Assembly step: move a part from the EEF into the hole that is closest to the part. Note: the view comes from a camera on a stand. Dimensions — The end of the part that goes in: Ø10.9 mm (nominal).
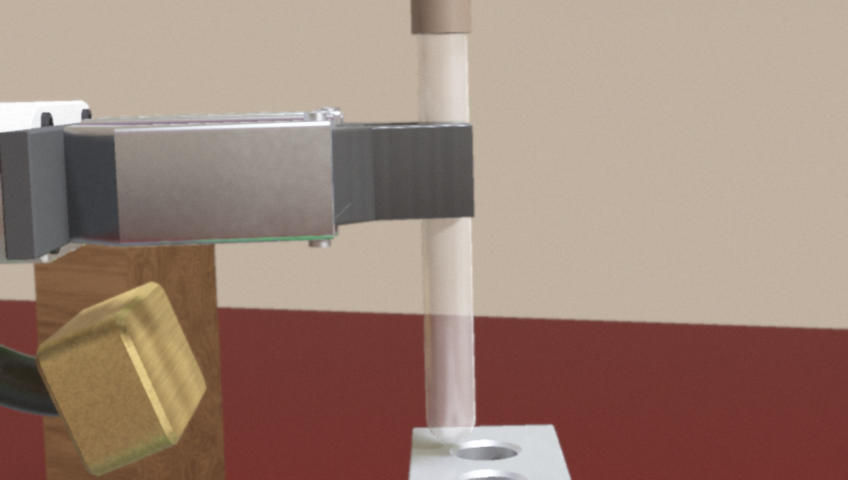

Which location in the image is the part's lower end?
(451,441)
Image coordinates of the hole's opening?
(485,450)
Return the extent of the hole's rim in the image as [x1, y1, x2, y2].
[454, 441, 517, 459]
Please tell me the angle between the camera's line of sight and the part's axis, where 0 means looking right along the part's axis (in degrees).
75 degrees
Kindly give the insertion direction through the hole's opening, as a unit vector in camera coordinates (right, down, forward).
[0.03, 0.99, 0.12]
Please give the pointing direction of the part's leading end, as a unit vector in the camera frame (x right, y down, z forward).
[0.03, 0.99, 0.12]
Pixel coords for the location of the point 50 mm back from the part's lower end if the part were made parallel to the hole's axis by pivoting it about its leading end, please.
(446,220)
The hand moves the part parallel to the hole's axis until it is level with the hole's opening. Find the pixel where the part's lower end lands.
(451,450)
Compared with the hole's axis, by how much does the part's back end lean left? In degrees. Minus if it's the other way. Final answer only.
0
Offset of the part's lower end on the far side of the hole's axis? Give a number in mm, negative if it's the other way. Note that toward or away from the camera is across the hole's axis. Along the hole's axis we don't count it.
0.3
